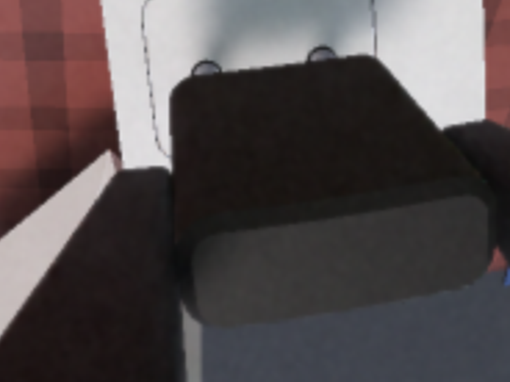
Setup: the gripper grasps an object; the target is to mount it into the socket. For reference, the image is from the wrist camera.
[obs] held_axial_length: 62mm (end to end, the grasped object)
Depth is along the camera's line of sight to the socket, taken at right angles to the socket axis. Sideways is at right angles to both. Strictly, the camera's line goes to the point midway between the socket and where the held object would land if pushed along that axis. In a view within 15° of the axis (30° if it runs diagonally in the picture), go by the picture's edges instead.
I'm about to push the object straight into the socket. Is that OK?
Yes. It's lined up and straight, so slide it straight in.
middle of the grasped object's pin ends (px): (264, 68)
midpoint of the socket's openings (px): (264, 68)
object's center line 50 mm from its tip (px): (322, 209)
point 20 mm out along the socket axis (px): (282, 112)
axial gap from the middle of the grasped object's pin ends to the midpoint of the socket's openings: 0.1 mm
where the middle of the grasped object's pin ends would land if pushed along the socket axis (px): (264, 68)
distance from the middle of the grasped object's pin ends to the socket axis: 0.1 mm
